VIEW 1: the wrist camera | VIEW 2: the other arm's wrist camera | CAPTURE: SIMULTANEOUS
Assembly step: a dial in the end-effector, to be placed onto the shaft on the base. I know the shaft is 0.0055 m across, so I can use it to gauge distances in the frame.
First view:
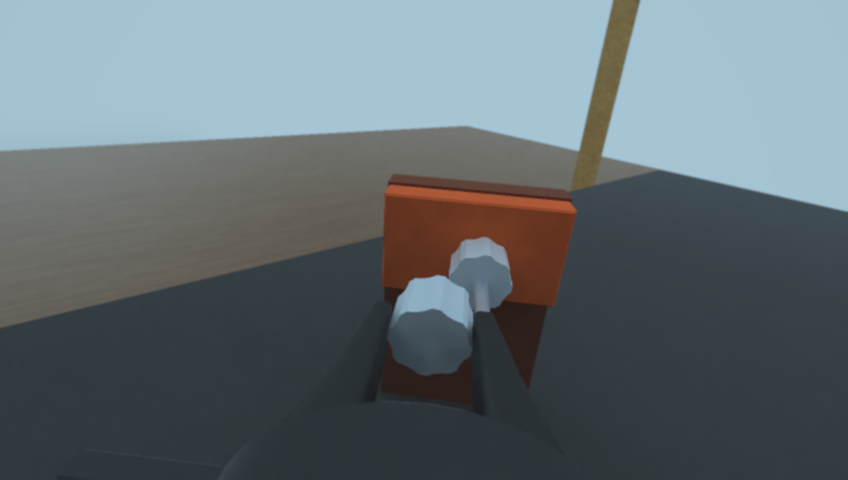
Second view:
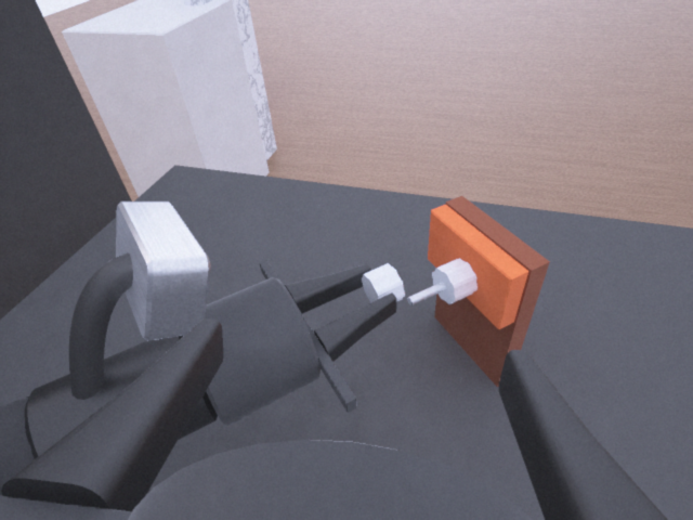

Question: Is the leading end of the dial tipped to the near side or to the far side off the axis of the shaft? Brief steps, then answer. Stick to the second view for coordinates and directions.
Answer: If it were straight, the dial would be seen about 68° from end-on
It's seen about 71° from end-on
Its rear end leans 71 - 68 = 3° to the far side, so its leading end points to the near side
Answer: near side
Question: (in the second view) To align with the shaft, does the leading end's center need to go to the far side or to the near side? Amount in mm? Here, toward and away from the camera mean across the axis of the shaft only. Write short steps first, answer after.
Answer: The second view: leading end at (394, 281), shaft at (409, 301)
The first view: leading end at (434, 307), shaft at (482, 322)
Let g be the gap along the axis, d the offset away from the second view's camera, and s the offset downward in the second view
s ≈ -15.4 mm
In the second view it looks 3.0 mm out along the axis: 0.92 g + 0.38 d + 0.01 s = 3.0
In the first view it looks -15.1 mm across the axis (right is positive): -0.74 d + 0.67 s = -15.1
Solving: g = 0.8 mm, d = 6.5 mm
Answer: 6.5 mm to the near side
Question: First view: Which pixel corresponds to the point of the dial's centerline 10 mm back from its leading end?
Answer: (431, 326)
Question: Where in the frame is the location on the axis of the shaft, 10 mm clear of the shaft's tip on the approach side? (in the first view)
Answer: (483, 342)
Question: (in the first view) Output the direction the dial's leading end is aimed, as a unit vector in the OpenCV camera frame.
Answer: [0.13, -0.43, 0.89]
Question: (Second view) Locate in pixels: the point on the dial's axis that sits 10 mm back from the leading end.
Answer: (381, 287)
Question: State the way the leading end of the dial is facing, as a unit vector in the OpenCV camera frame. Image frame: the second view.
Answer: [0.89, -0.38, 0.26]
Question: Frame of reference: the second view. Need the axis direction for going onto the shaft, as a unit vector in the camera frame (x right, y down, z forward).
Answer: [0.88, -0.36, 0.30]
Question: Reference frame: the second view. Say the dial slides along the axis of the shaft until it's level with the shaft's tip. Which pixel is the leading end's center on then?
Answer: (395, 281)
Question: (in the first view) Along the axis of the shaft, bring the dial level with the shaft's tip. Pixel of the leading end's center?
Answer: (435, 305)
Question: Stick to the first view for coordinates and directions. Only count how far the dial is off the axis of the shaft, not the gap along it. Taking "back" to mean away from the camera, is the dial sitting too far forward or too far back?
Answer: too far forward
